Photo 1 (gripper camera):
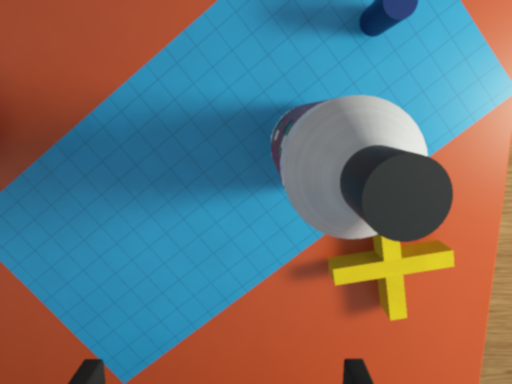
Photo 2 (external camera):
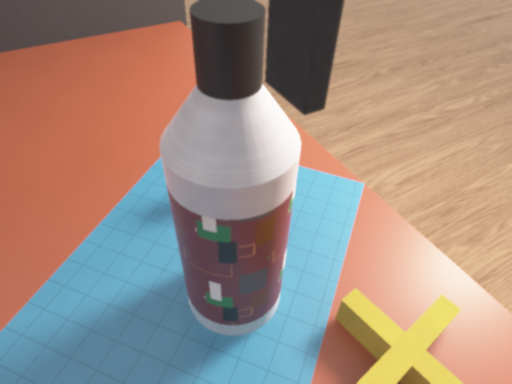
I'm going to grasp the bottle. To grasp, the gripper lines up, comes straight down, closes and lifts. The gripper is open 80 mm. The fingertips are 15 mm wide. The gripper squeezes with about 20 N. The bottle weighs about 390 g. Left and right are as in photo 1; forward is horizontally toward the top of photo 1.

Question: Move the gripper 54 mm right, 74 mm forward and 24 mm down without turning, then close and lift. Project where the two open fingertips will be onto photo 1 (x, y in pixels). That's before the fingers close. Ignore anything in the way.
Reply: (263, 155) and (484, 155)

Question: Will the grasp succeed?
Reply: Yes

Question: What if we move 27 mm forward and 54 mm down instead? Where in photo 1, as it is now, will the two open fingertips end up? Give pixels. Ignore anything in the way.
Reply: (146, 249) and (318, 249)

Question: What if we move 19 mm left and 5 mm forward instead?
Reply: (49, 368) and (288, 367)

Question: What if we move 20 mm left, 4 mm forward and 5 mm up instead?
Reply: (38, 381) and (285, 380)
